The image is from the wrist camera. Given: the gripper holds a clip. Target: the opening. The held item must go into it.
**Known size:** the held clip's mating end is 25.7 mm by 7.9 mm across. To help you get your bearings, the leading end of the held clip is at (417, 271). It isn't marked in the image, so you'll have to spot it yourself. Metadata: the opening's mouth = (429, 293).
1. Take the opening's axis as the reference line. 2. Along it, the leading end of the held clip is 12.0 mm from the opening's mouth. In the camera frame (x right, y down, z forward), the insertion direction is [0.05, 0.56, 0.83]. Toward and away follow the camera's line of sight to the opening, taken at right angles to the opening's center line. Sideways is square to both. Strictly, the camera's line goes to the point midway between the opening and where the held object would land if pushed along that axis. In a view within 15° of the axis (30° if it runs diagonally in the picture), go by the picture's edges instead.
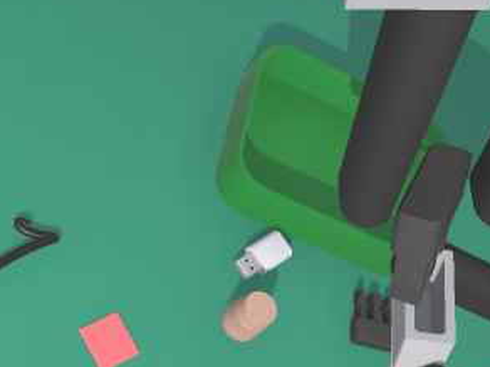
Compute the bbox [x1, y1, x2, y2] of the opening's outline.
[414, 254, 445, 335]
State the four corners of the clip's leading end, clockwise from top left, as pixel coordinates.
(416, 239), (444, 247), (417, 306), (389, 297)
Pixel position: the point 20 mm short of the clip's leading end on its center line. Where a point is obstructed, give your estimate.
(427, 221)
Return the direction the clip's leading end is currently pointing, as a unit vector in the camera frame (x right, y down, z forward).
[0.09, 0.66, 0.74]
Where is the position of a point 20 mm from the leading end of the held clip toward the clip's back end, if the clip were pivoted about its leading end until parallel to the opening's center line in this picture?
(432, 229)
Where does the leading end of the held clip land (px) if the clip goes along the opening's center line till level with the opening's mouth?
(409, 294)
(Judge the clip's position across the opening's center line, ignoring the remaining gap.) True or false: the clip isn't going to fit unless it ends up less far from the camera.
False
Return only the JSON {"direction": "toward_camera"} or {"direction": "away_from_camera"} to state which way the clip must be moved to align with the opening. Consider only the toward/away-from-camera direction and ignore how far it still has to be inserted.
{"direction": "away_from_camera"}
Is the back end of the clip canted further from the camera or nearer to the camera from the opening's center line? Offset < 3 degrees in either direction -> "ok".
Further
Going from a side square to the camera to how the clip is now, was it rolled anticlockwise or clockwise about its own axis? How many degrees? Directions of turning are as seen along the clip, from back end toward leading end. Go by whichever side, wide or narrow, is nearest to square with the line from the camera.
Clockwise, 10 degrees
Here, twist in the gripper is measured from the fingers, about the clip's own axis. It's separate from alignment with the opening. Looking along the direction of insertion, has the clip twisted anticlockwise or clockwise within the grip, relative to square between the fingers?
clockwise
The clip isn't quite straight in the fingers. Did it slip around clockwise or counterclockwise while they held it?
It slipped around clockwise, 28 degrees.
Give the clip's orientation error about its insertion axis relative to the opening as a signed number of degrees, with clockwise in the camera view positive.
19°
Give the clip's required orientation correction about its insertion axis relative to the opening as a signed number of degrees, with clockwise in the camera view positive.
-19°
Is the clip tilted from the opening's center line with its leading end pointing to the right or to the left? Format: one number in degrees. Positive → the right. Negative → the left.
+5
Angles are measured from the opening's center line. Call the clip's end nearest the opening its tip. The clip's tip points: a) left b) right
b
